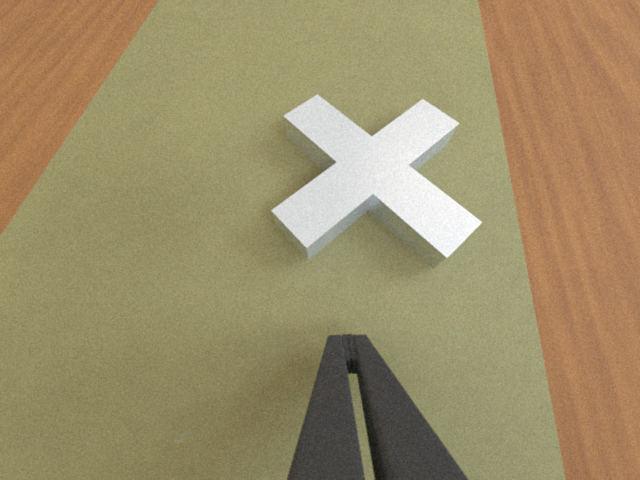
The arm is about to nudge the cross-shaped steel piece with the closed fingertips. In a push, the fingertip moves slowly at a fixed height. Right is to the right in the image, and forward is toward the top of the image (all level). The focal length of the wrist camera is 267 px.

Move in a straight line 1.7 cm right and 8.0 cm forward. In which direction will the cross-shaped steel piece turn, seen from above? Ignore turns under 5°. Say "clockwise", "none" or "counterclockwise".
none

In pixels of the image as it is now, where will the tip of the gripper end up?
(372, 180)
